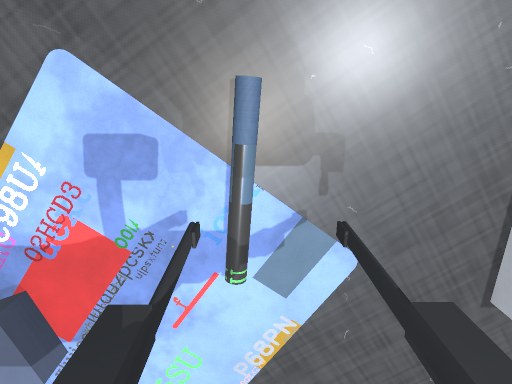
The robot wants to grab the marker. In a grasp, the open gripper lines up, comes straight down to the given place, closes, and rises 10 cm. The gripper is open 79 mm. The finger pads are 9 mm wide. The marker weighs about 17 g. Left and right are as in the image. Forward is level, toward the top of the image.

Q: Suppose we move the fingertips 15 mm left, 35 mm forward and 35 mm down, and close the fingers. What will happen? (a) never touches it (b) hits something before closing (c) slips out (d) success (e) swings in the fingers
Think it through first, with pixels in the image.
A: Open fingertips: [183, 157] and [303, 157]
Their height above the table: 7 mm
Way in: clear.
The fingers overlap it by 9 mm from their tips.
Width at the pads: 16 mm
Once gripped, the pads press on it head-on.
Weight: about 17 g
Center of mass: [241, 187], 20 mm horizontally from the middle of where it's gripped
The pads can hold that.
Answer: d

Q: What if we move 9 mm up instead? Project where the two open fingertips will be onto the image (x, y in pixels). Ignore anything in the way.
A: [197, 235] and [340, 234]
